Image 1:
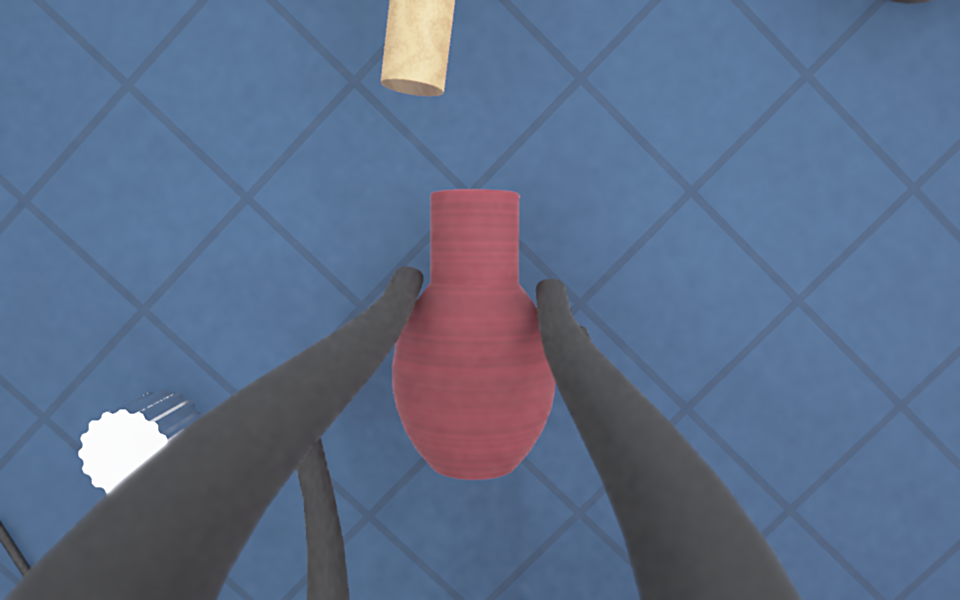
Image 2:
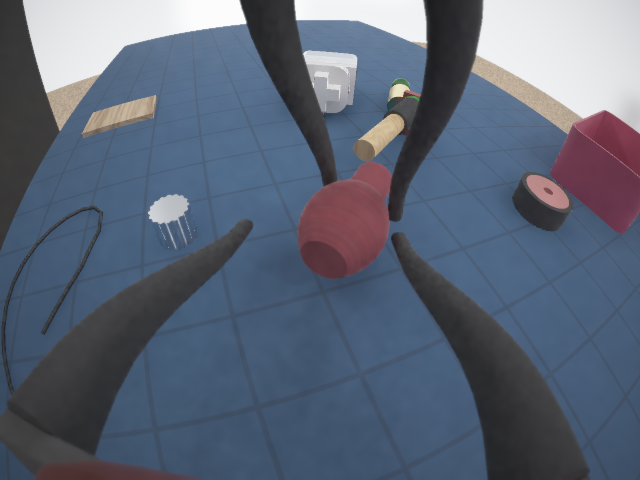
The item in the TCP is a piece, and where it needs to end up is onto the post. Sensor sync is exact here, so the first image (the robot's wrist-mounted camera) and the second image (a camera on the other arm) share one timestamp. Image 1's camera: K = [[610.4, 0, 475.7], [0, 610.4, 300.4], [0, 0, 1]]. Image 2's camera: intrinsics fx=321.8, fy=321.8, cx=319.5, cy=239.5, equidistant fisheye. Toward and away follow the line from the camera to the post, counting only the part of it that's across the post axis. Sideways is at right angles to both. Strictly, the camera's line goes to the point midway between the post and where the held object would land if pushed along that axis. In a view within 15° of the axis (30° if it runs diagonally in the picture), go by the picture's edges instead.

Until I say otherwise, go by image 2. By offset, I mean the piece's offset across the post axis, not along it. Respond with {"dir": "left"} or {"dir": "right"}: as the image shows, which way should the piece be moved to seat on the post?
{"dir": "left"}
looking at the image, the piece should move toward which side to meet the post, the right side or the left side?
the left side
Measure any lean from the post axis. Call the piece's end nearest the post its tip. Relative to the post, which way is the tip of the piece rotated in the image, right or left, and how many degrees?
Left, 6 degrees
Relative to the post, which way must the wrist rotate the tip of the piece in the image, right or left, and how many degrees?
Right, 6 degrees
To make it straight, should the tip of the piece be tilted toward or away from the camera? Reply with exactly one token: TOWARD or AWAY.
TOWARD
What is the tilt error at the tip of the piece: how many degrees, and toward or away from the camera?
4° away from the camera
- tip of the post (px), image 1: (412, 87)
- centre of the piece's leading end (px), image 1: (474, 193)
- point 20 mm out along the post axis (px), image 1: (402, 176)
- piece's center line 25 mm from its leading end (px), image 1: (474, 301)
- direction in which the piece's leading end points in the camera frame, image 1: [0.01, -1.00, -0.08]
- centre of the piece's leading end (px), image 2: (374, 178)
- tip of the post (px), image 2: (364, 150)
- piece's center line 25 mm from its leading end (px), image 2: (358, 204)
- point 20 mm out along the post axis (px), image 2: (348, 165)
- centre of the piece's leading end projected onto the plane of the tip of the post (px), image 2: (389, 161)
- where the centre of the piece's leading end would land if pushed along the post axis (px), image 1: (487, 98)
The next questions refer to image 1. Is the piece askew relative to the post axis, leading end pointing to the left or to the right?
left
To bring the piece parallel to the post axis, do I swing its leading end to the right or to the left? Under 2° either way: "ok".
right
